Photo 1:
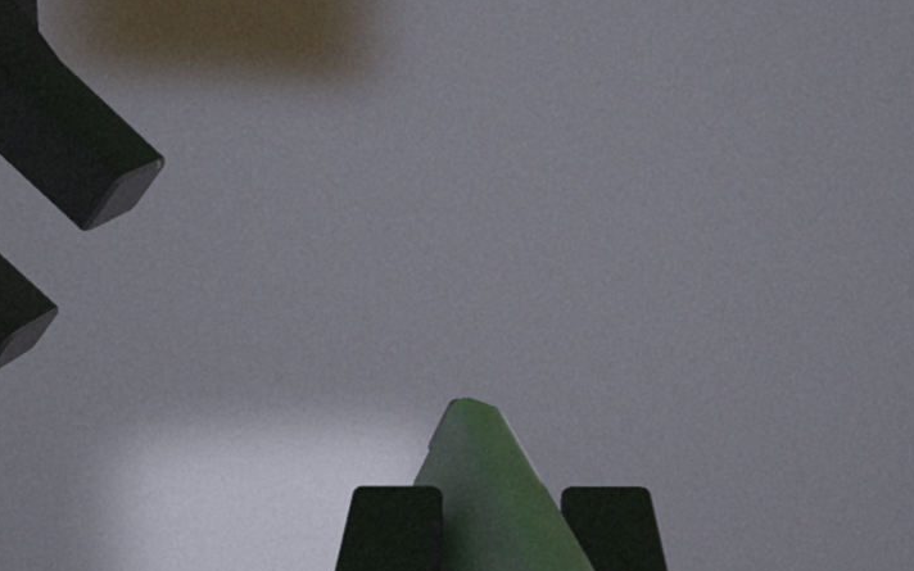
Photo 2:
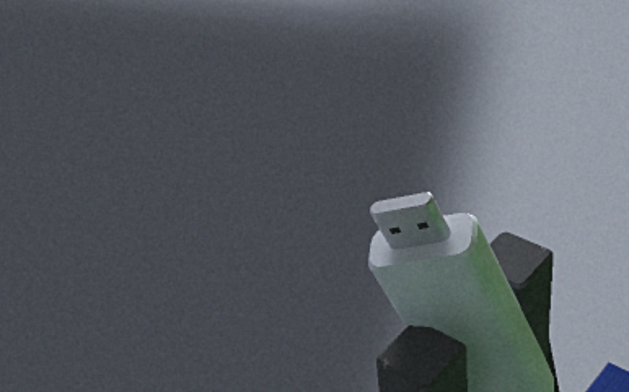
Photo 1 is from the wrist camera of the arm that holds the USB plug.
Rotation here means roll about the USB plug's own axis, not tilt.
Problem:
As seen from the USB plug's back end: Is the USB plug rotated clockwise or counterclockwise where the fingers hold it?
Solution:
Clockwise
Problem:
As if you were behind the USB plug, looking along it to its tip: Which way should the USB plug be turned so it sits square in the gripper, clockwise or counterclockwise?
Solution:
Counterclockwise
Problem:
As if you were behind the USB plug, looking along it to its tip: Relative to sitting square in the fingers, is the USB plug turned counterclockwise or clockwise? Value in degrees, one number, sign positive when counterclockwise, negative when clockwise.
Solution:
-27
